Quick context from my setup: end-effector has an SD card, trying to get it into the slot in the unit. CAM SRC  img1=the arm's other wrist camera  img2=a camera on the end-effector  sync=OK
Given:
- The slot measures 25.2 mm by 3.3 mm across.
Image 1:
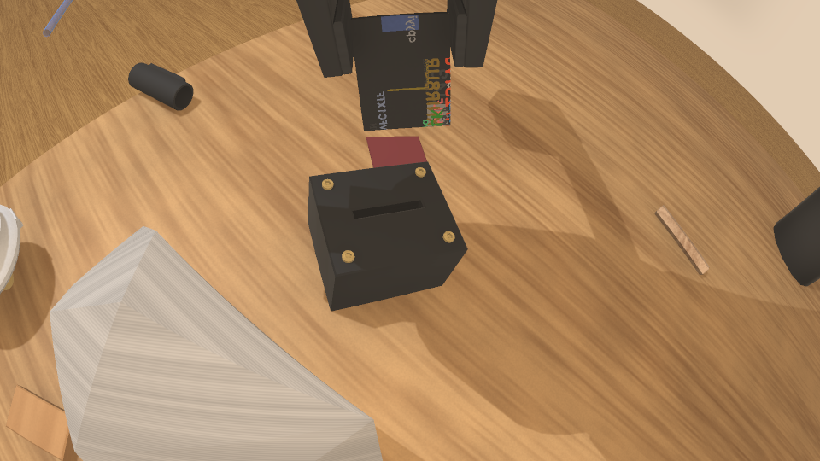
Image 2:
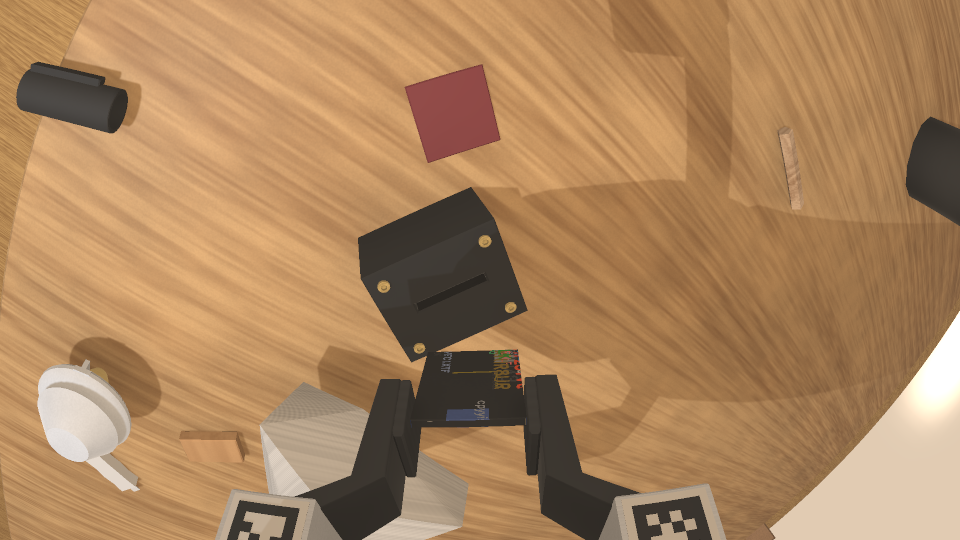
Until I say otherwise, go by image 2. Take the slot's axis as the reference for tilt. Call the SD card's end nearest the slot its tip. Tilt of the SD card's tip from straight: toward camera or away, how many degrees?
Away, 18°
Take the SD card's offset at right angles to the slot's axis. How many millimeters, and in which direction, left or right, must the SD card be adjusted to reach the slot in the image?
1 mm, right
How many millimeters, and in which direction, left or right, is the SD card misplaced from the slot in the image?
1 mm, left
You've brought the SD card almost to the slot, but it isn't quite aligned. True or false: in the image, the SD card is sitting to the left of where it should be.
True
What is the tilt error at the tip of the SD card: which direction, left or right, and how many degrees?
Right, 11°
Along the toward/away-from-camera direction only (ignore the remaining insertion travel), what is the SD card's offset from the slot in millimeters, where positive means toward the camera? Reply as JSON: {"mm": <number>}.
{"mm": 3}
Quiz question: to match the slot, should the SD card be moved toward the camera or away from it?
Away from it
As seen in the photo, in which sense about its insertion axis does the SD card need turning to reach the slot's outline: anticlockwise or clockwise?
anticlockwise
